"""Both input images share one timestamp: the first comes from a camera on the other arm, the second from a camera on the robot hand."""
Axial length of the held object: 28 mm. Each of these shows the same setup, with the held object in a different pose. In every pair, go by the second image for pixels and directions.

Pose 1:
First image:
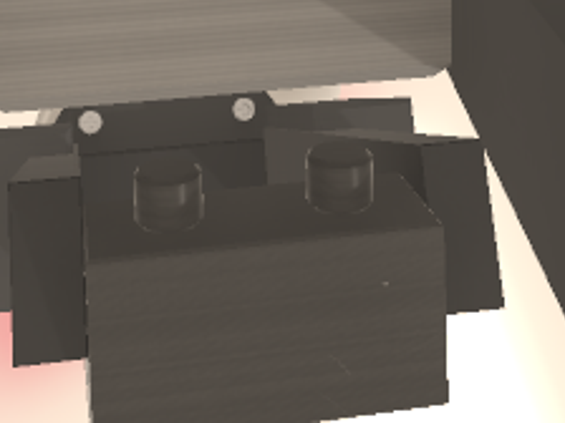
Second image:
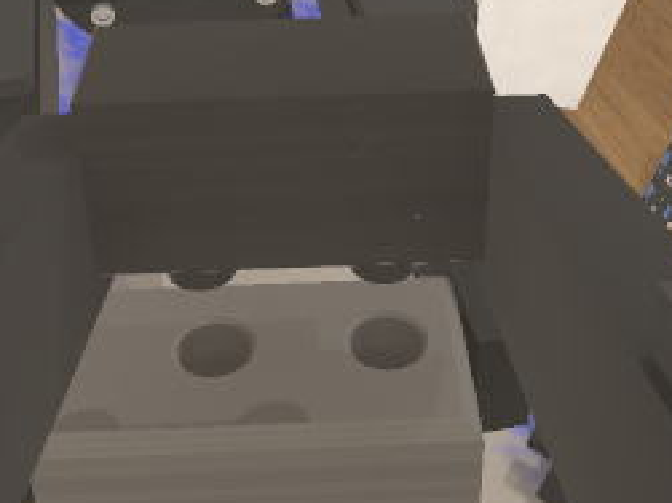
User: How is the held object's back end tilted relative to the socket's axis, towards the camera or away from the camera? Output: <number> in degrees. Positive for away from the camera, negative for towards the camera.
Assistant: 0
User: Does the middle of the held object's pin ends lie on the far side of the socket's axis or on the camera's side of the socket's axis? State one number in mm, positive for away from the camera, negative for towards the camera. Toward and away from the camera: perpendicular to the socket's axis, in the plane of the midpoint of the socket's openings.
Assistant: -0.1
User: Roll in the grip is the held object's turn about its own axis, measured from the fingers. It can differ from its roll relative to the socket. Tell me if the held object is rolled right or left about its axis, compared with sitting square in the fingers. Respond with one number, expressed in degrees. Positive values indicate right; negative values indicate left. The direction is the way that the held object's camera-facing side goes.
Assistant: 0
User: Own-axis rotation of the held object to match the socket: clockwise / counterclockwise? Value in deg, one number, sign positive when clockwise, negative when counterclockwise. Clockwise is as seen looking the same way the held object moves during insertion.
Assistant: 0
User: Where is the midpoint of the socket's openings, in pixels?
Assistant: (300, 342)
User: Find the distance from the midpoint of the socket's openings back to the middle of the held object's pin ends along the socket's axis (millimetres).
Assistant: 11.3 mm

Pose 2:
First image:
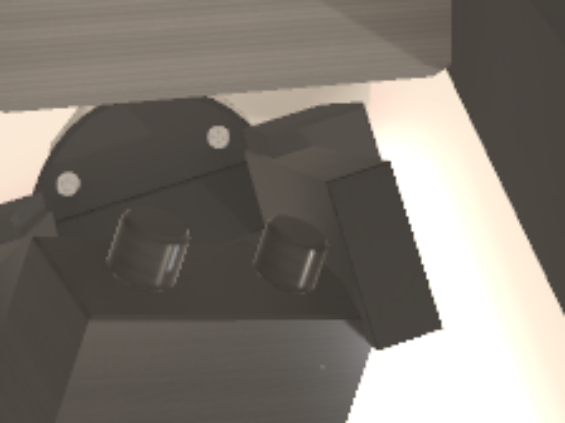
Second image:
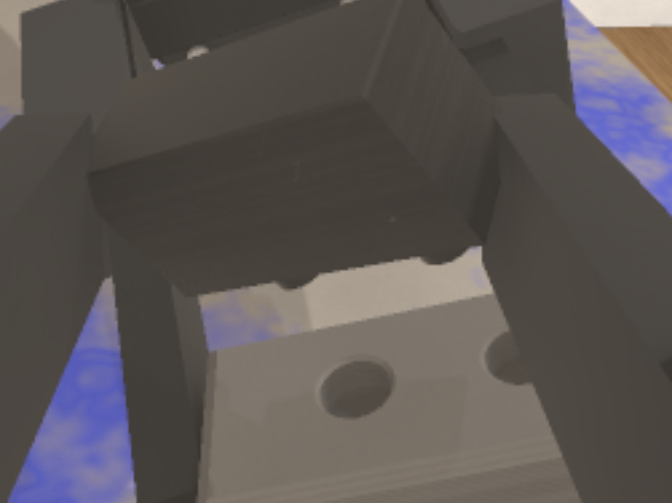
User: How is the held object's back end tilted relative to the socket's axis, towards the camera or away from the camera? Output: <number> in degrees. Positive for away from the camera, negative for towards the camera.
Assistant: 0
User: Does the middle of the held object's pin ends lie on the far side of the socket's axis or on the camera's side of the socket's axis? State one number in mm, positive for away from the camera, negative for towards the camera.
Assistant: 1.8
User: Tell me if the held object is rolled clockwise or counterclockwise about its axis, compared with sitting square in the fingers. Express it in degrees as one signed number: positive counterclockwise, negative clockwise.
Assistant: -22
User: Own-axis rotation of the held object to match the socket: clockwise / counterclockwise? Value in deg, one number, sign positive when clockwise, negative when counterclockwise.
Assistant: -23
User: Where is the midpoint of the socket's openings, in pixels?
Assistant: (437, 369)
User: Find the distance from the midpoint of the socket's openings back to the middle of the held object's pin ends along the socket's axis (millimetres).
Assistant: 18.1 mm
